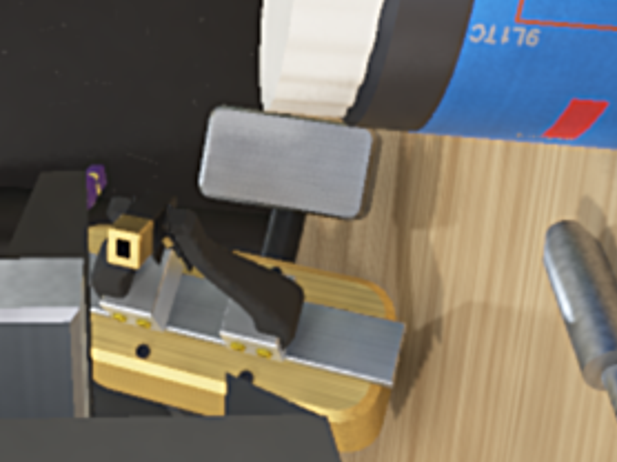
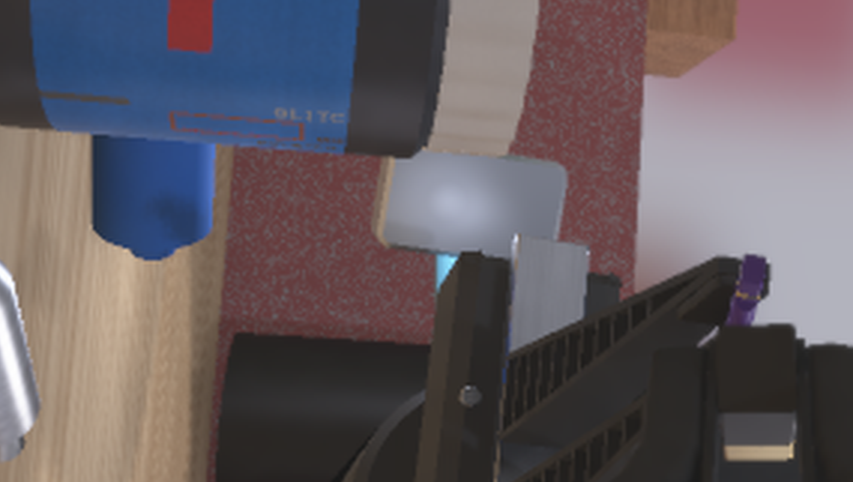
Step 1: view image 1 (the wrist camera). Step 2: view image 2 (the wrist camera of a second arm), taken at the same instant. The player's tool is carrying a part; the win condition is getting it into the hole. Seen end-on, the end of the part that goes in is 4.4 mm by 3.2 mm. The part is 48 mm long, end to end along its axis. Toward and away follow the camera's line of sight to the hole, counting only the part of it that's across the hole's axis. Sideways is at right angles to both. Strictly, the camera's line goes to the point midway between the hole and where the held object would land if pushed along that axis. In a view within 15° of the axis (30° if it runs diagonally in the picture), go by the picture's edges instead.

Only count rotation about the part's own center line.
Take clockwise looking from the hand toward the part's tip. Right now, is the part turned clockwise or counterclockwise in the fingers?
counterclockwise
